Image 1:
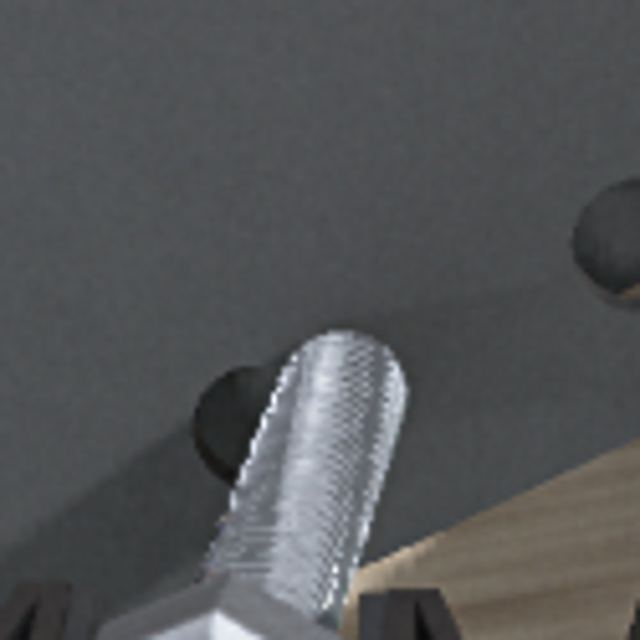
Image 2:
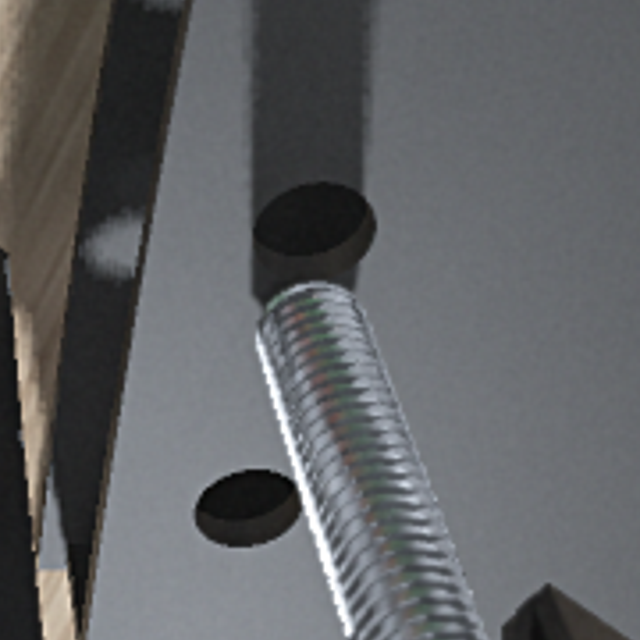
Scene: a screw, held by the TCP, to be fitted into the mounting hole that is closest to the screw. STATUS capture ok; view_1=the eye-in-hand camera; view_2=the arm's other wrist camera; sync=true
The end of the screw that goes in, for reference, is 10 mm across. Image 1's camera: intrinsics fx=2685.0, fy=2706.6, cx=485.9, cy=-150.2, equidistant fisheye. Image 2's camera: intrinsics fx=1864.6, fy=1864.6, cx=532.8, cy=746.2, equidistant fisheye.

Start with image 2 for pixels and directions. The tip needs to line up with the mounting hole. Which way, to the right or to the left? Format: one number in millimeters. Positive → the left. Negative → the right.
-2.5
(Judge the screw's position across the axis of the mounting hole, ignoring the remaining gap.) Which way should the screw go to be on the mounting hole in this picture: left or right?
right
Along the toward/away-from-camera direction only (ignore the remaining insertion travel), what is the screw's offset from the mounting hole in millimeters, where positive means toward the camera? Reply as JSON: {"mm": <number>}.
{"mm": -7.9}
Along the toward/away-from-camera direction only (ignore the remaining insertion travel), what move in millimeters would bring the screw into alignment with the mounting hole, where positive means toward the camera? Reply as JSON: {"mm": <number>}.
{"mm": 7.9}
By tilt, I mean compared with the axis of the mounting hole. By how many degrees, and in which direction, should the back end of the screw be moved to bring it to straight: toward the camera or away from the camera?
4°, away from the camera
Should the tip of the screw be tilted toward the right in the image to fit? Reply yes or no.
yes
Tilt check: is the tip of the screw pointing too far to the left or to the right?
left
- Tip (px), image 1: (345, 388)
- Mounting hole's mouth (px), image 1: (260, 429)
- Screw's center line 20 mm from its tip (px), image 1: (309, 487)
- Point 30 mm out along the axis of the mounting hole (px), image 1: (225, 580)
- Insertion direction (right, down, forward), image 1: [0.00, -0.14, 0.99]
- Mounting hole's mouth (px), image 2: (314, 233)
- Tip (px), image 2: (309, 324)
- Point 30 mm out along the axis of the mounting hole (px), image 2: (380, 472)
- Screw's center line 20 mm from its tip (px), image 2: (357, 465)
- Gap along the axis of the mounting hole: 2.4 mm
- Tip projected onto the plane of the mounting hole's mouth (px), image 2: (305, 307)
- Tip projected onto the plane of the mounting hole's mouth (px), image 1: (347, 377)
